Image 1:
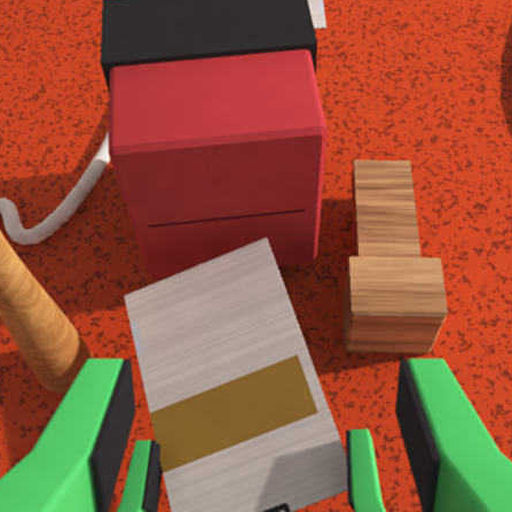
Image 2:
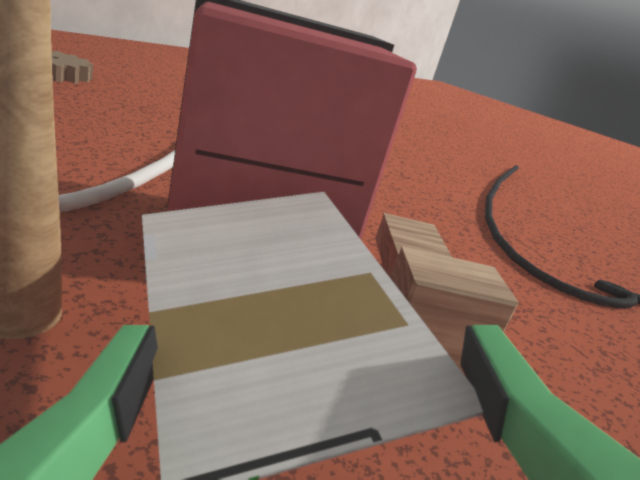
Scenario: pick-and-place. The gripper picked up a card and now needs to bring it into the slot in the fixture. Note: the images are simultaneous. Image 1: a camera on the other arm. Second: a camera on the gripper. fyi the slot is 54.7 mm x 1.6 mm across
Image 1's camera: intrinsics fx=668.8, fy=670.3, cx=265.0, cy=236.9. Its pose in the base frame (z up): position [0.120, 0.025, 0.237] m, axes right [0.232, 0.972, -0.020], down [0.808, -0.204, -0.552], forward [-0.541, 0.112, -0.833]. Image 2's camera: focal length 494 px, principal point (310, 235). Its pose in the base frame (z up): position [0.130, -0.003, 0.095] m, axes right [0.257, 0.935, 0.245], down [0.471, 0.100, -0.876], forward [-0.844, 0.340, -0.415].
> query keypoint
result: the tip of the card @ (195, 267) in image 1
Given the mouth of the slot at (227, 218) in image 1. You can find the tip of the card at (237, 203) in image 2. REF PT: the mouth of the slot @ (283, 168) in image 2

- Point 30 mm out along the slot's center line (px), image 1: (234, 293)
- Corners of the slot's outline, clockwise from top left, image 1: (150, 224), (303, 209), (303, 211), (151, 227)
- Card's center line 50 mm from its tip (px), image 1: (234, 401)
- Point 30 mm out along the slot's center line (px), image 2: (293, 206)
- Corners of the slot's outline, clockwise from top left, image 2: (198, 149), (362, 181), (360, 186), (197, 154)
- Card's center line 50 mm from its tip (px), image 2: (281, 309)
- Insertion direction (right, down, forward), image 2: [-0.14, -0.46, 0.88]
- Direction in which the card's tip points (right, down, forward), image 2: [-0.31, -0.50, 0.81]
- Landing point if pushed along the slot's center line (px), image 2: (237, 187)
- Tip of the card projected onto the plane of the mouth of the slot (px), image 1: (193, 236)

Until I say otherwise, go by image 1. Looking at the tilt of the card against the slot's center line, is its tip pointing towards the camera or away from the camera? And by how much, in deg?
Towards, 1°

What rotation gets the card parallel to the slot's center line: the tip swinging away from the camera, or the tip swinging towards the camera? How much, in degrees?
Away, 1°

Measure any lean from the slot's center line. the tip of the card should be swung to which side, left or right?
right

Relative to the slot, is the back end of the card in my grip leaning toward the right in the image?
Yes

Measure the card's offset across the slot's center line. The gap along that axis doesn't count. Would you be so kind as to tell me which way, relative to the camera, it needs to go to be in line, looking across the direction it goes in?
Toward the camera

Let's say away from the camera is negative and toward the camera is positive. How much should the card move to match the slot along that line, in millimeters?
+9.8 mm

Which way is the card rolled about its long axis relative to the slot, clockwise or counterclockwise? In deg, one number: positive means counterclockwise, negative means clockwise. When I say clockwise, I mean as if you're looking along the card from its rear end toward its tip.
14

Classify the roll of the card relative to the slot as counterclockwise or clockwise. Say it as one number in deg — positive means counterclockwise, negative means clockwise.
14

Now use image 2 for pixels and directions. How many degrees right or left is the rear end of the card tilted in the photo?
9° right.
